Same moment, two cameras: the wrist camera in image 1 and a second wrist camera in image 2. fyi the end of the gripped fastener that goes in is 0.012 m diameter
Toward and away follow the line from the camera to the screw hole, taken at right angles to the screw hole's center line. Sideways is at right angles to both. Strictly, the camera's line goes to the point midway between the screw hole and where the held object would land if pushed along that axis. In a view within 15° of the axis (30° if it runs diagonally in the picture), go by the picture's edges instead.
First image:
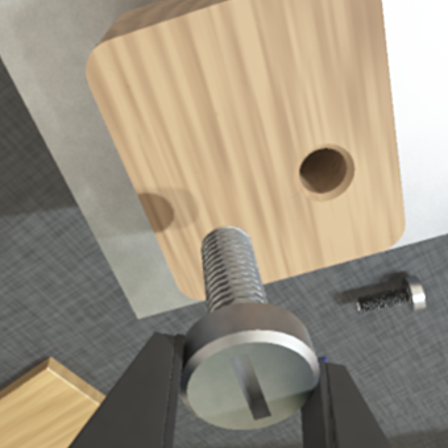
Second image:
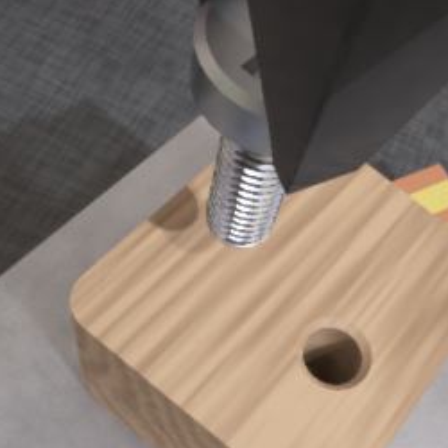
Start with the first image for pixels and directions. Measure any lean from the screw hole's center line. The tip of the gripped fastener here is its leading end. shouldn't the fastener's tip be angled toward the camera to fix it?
no
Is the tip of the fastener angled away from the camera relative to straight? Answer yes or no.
no
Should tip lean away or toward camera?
away
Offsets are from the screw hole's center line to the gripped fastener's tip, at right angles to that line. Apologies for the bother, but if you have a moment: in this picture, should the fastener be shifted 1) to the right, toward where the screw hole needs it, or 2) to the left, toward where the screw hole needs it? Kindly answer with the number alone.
1
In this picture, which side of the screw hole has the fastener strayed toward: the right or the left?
It has strayed toward the left.
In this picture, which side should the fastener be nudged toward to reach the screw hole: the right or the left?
It should be nudged toward the right.
